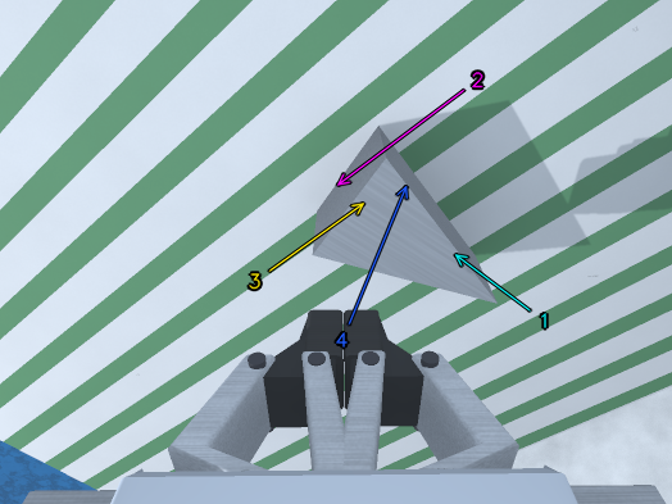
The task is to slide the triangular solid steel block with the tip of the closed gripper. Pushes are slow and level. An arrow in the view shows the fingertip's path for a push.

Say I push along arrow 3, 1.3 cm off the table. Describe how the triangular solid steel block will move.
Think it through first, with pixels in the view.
The push goes from [269, 270] to [363, 204].
In the view, it goes mostly right.
The center of mass is at [396, 220]. Projected to the push's height, it's at [395, 213].
The push's line passes above the center of mass.
Pushing right, above the center of mass, turns it clockwise.
Answer: It slides, and turns clockwise by about 45° (seen from above).
